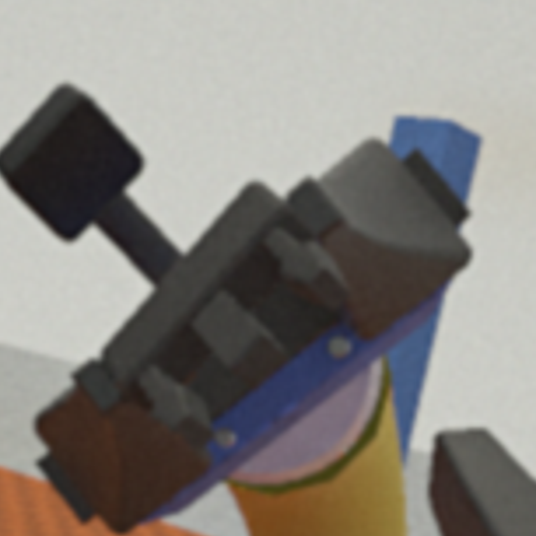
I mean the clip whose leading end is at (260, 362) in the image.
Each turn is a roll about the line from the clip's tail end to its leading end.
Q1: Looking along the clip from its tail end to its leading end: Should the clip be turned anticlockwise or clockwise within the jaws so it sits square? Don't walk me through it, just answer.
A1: Anticlockwise
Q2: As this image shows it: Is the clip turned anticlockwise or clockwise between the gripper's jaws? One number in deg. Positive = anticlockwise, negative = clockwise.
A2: 9
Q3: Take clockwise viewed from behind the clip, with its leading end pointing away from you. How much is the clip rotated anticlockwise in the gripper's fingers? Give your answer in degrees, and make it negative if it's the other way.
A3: -9
